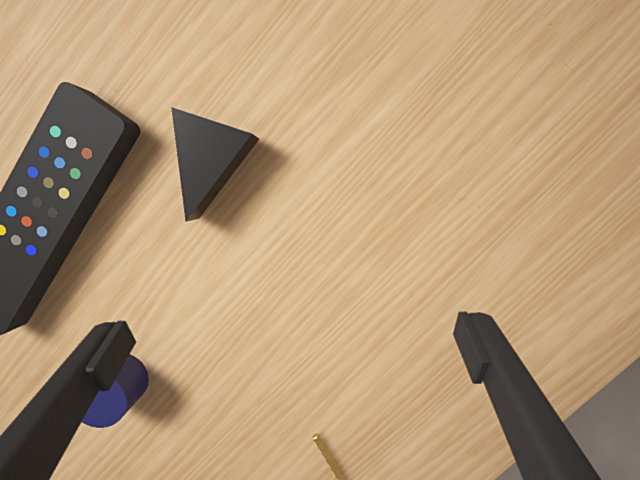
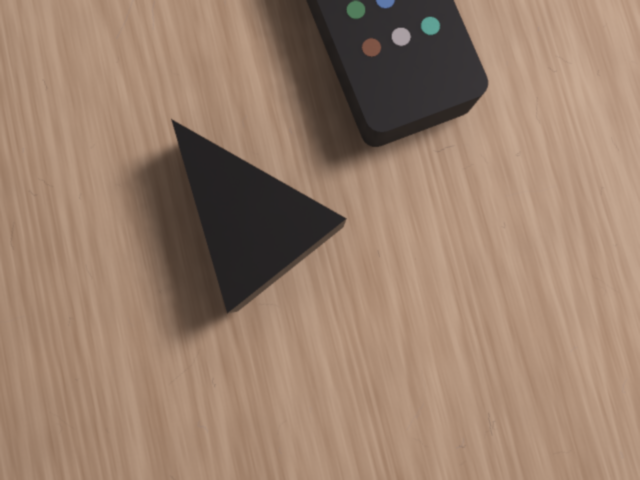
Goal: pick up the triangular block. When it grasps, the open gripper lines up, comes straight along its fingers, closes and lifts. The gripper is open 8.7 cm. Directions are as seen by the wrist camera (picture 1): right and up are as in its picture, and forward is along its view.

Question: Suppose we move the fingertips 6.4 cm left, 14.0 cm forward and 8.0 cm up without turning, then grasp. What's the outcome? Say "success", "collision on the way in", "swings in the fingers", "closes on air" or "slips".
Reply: success

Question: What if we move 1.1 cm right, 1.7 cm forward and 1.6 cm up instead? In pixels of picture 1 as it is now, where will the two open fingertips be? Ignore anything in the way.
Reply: [195, 265] and [468, 257]

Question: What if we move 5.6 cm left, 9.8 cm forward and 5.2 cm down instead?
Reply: [130, 376] and [284, 373]
